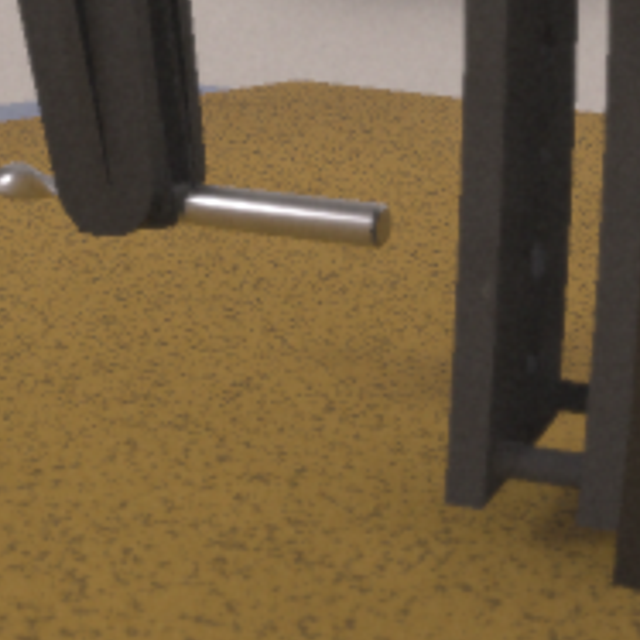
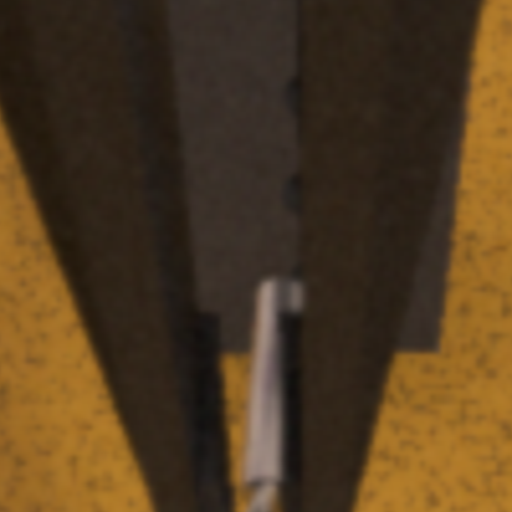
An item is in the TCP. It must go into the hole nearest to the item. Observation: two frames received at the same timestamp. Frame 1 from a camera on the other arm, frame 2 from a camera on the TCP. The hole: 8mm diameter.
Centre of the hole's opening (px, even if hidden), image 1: (501, 251)
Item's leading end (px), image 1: (384, 226)
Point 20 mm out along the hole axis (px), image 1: (371, 237)
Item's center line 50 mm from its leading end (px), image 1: (111, 193)
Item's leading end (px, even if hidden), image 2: (283, 294)
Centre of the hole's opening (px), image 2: (309, 194)
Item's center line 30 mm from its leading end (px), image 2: (267, 476)
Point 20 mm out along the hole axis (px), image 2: (310, 303)
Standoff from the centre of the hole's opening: 19 mm
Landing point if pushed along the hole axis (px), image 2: (283, 188)
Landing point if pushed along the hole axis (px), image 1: (508, 239)
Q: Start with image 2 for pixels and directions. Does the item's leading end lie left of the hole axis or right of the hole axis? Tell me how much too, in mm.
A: Left, 4 mm
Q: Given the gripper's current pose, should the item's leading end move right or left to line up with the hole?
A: Right
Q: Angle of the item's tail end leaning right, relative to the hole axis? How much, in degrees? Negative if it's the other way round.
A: -4
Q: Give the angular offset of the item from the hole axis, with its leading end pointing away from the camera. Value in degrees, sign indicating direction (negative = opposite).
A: -1
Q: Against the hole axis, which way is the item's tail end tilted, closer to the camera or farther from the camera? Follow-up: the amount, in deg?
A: Farther, 1°
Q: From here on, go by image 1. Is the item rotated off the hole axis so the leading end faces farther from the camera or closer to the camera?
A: Closer
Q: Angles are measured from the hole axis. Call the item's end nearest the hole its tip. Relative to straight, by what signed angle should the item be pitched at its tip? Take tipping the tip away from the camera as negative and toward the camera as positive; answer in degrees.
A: -4°
